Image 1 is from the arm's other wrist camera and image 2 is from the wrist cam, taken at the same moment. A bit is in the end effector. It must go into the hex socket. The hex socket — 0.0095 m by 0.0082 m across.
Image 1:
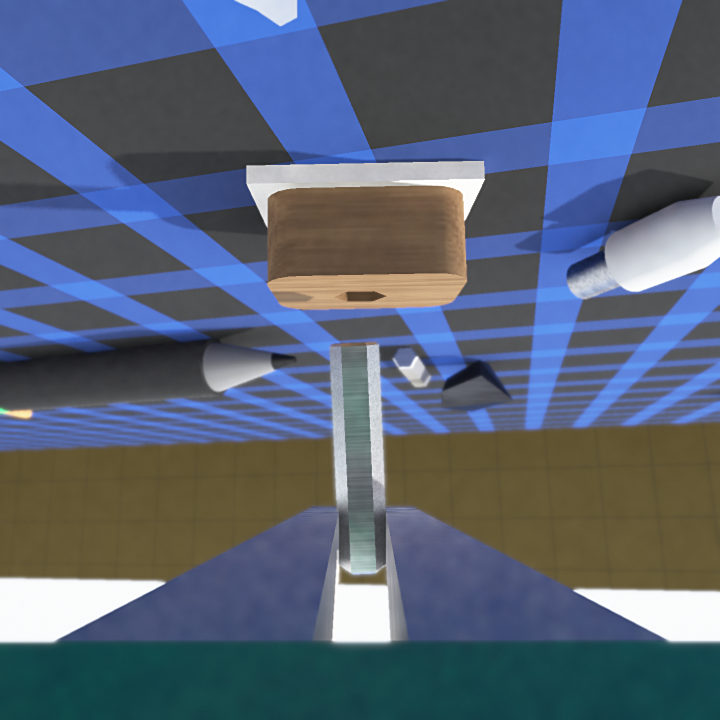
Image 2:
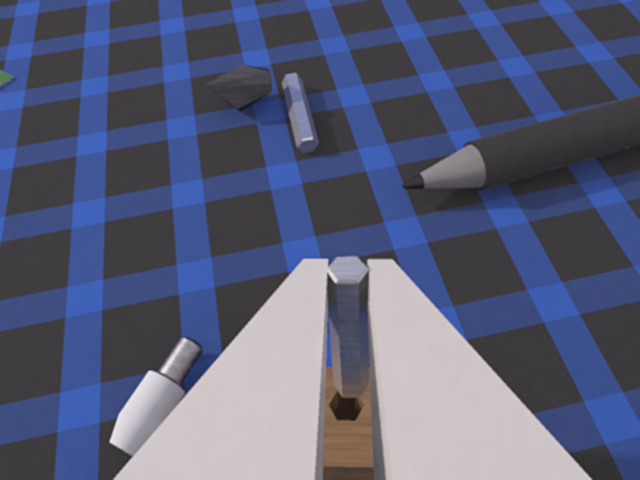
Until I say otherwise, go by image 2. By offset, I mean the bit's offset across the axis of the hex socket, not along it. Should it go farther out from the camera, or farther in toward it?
Farther in toward the camera, 2.1 mm.

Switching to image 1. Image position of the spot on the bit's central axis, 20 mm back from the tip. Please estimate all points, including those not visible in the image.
[358, 452]

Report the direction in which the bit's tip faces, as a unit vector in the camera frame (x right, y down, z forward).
[-0.04, -1.00, -0.05]

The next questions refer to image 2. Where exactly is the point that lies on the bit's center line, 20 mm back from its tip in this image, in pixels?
[349, 334]

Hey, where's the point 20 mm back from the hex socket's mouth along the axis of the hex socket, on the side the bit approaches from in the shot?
[346, 371]

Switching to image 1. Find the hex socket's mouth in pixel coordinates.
[360, 296]

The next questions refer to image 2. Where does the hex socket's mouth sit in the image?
[346, 405]

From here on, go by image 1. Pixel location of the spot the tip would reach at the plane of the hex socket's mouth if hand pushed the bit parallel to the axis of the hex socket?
[353, 299]

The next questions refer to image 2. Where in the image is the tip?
[351, 385]

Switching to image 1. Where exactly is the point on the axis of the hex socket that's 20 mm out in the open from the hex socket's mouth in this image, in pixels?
[362, 408]

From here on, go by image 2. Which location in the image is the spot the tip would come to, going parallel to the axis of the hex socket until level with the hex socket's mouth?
[351, 397]

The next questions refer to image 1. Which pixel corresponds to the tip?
[353, 342]

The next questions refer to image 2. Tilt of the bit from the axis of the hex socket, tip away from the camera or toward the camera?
toward

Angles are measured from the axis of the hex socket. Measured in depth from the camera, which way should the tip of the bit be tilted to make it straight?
Away from the camera

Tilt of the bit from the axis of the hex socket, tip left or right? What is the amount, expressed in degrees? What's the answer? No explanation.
1 degree right

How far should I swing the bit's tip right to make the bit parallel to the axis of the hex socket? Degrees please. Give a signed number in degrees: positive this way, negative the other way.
-1

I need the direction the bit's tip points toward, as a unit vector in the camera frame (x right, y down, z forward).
[0.06, 0.76, 0.65]

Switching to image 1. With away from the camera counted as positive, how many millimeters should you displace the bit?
-2.1 mm

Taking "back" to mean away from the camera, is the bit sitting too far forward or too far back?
too far back
